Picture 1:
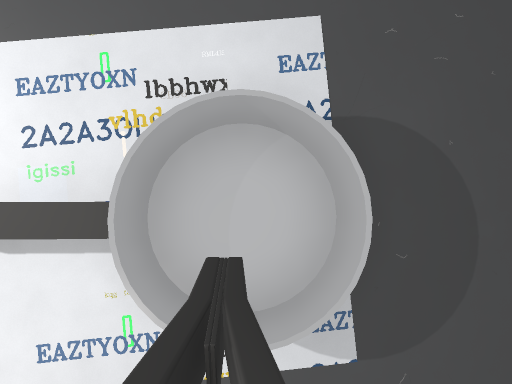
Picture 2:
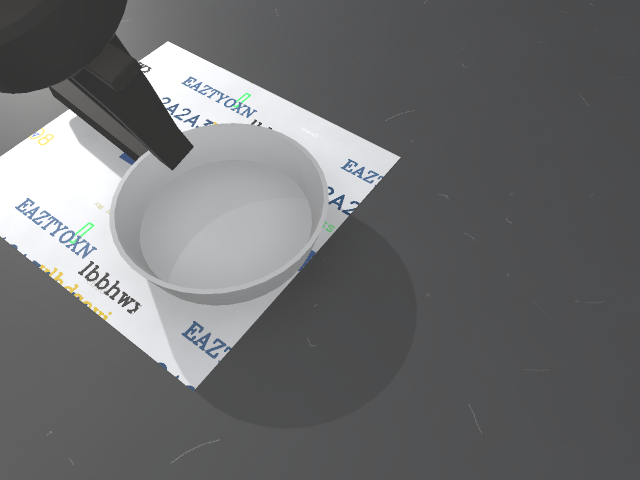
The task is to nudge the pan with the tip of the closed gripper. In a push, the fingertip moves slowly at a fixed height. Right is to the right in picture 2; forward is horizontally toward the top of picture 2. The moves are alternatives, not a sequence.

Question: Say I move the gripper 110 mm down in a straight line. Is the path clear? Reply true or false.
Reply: false

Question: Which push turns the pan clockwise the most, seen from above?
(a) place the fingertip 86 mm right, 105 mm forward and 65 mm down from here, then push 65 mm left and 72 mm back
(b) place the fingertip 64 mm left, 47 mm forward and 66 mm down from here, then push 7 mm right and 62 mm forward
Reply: (b)

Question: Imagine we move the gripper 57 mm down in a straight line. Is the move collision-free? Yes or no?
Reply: Yes

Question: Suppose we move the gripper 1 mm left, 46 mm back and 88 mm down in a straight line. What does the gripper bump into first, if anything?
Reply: The pan

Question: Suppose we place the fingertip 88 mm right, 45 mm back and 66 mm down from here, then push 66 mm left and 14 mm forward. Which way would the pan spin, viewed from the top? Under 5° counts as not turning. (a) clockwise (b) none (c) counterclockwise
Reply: a

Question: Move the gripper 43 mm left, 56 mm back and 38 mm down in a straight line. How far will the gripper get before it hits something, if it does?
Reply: All the way
